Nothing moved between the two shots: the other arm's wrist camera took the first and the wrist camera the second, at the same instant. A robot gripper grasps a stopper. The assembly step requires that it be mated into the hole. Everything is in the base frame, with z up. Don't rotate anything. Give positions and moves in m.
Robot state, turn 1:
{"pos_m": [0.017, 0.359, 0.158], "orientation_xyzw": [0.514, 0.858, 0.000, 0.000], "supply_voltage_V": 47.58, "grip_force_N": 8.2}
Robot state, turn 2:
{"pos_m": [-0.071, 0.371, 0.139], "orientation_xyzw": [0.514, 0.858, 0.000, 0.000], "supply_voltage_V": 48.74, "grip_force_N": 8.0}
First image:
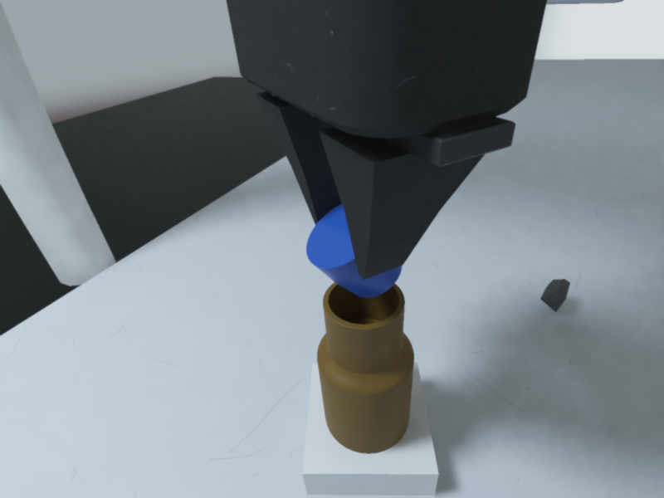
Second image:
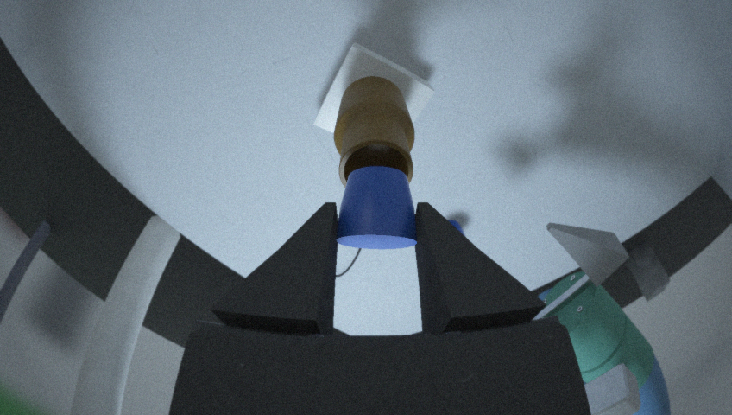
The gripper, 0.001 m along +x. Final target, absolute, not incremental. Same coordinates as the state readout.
[-0.070, 0.371, 0.139]
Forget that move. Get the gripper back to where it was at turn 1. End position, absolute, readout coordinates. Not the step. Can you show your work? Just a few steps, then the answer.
Now at [-0.071, 0.371, 0.139]
Move by [0.088, -0.012, 0.019]
x: -0.071 + 0.088 = 0.017
y: 0.371 - 0.012 = 0.359
z: 0.139 + 0.019 = 0.158
So: [0.017, 0.359, 0.158]
